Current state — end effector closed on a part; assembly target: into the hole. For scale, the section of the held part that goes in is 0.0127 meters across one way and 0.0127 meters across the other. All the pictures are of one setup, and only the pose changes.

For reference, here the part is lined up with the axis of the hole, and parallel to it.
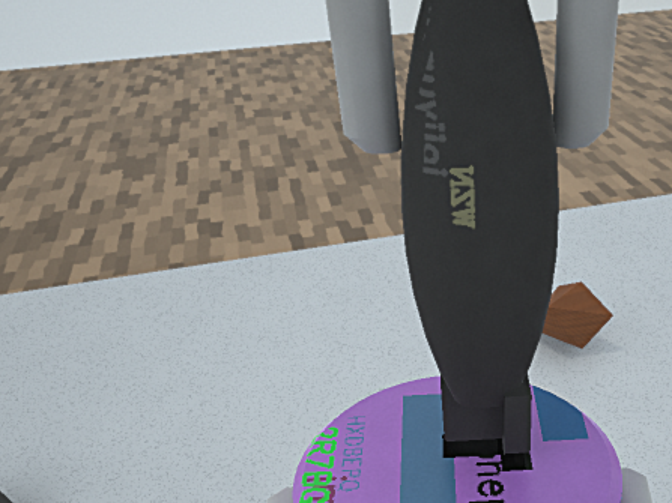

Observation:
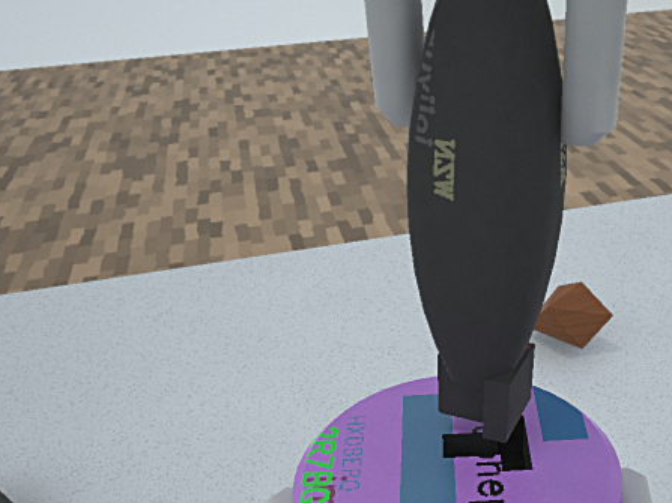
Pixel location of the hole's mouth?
(485, 443)
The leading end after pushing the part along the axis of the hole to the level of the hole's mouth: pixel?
(481, 426)
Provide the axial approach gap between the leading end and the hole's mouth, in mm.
2.8 mm

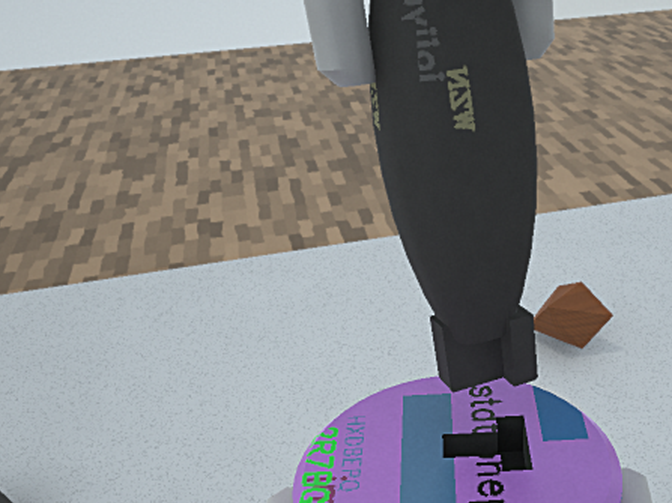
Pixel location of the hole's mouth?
(485, 443)
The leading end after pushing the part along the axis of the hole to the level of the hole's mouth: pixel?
(484, 421)
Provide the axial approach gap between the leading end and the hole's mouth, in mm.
9.1 mm

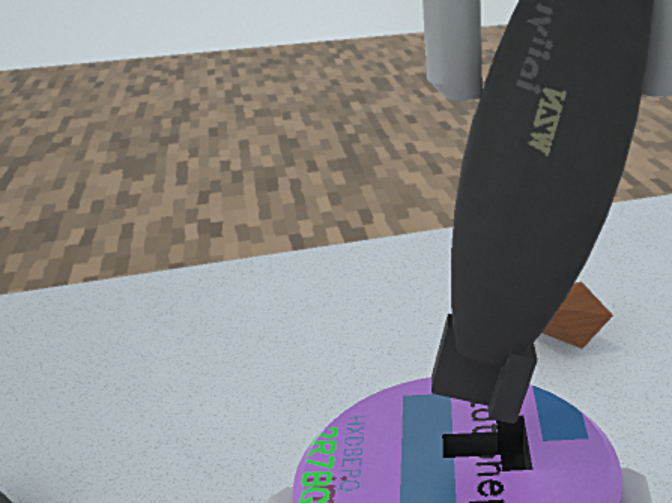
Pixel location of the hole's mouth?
(485, 443)
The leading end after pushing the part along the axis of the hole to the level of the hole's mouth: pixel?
(473, 442)
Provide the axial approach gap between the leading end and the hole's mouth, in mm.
9.3 mm

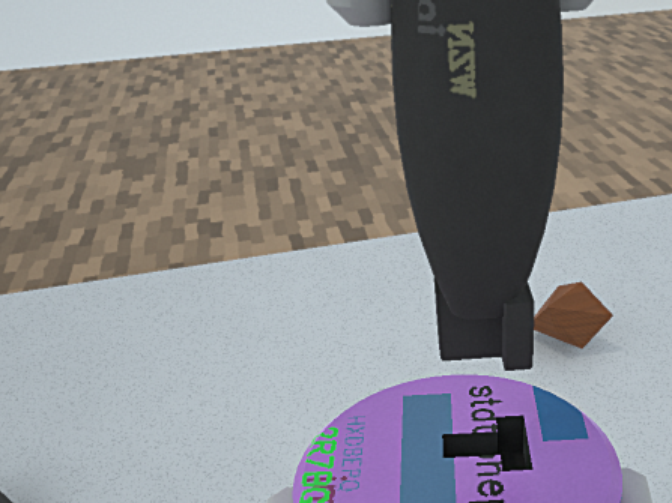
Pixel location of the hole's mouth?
(485, 443)
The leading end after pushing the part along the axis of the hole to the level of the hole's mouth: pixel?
(485, 434)
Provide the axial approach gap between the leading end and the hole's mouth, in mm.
16.2 mm

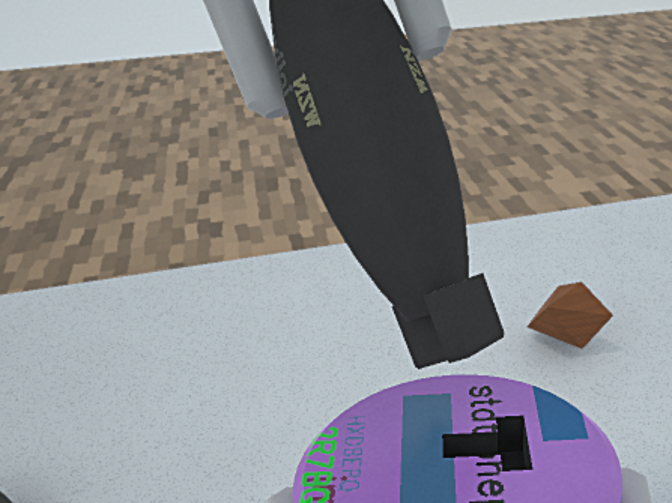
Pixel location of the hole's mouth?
(485, 443)
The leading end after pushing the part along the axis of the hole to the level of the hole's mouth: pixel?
(458, 405)
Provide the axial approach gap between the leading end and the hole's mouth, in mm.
9.8 mm

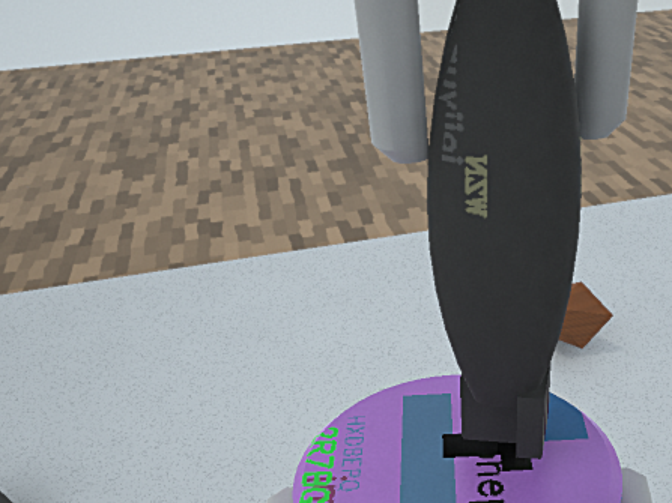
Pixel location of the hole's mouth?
(485, 443)
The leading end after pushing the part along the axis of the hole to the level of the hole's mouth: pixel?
(504, 443)
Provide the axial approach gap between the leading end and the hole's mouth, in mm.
2.1 mm

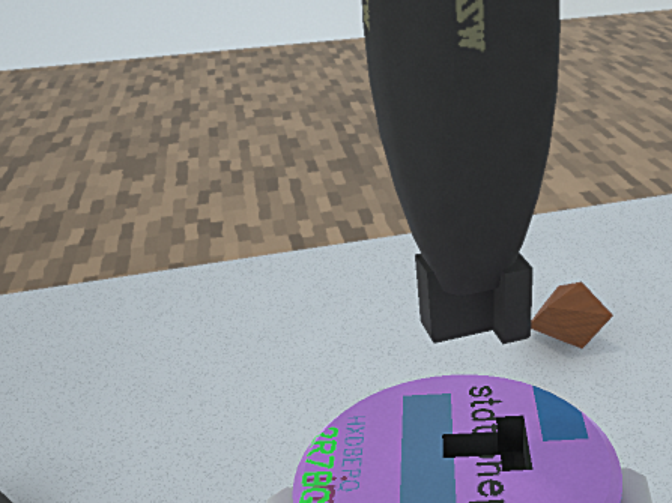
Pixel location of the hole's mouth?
(485, 443)
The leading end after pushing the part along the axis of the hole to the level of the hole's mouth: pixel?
(474, 445)
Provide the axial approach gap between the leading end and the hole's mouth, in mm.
21.8 mm
